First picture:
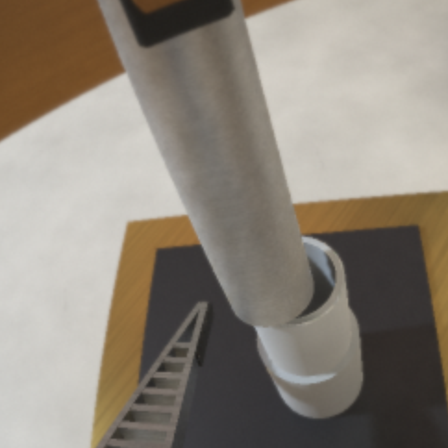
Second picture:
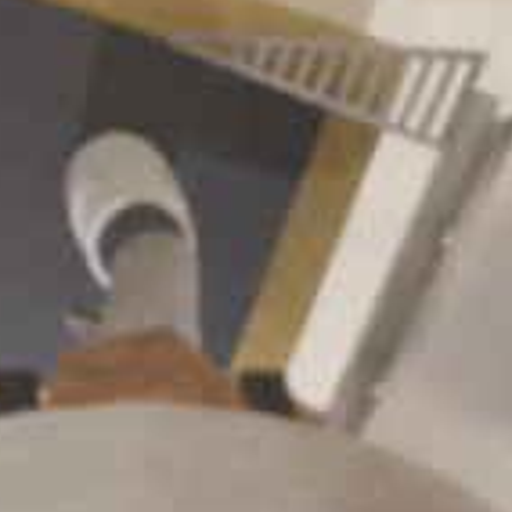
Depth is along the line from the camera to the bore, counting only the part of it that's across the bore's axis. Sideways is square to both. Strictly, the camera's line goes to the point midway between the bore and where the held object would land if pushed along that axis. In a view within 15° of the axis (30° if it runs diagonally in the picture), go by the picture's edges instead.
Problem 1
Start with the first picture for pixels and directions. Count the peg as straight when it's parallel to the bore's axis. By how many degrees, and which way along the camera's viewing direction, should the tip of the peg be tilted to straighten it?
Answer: 8° away from the camera

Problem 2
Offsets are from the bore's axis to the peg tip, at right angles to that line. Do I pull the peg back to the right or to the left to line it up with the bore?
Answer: right

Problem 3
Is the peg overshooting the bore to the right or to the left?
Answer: left

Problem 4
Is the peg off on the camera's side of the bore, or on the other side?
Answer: the camera's side

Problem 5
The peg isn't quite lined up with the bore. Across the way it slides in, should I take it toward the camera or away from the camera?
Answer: away

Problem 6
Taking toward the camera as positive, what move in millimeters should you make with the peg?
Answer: -3.0 mm
